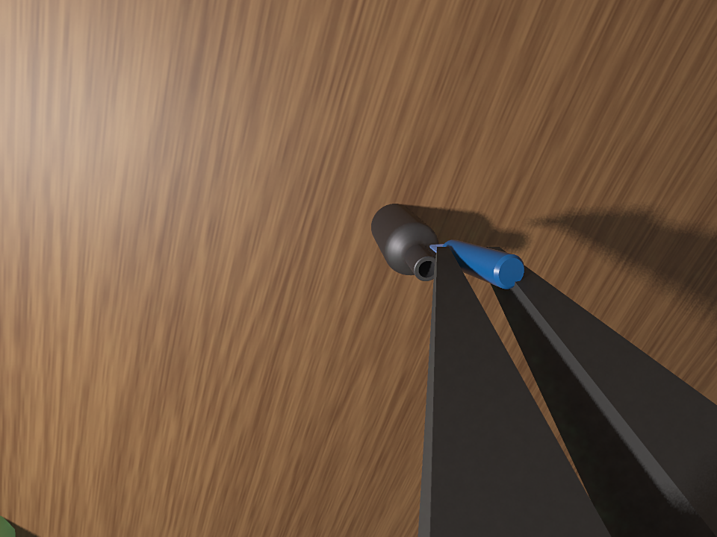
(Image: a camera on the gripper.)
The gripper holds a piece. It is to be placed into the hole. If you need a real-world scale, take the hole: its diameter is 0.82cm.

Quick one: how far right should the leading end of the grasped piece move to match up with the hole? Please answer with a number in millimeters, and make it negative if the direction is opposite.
-0.4

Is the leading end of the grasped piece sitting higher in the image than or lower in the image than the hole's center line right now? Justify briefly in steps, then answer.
Tip at [431, 246], hole at [427, 269]
Gap along the axis ≈ 2.0 mm
Pushed straight in, it lands at [430, 245]
Its miss has a component of 24.2 px toward the top of the picture
Scale that way ≈ 2.12 px/mm
Offset = 24.2 / 2.12 = 11.4 mm
So: Higher

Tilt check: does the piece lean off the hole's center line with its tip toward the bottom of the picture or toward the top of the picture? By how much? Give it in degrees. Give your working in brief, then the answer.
Tip at [431, 246]
50 mm back along its center line: [506, 270]
If it were straight, that would be at [480, 297]
The difference has a component of 23.8 px toward the top of the picture
At about 3.02 px/mm, that's 23.8 / 3.02 = 7.9 mm
Its rear end leans asin(7.9 / 50) = 9° that way, so its tip points toward the bottom of the picture
So: 9° down

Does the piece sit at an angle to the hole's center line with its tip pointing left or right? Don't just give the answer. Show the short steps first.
Tip at [431, 246]
50 mm back along its center line: [506, 270]
If it were straight, that would be at [480, 297]
The difference has a component of 24.7 px right
At about 3.14 px/mm, that's 24.7 / 3.14 = 7.9 mm
Its rear end leans asin(7.9 / 50) = 9° that way, so its tip points left
So: Left
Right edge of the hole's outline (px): [436, 268]
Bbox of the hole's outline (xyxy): [418, 260, 436, 277]
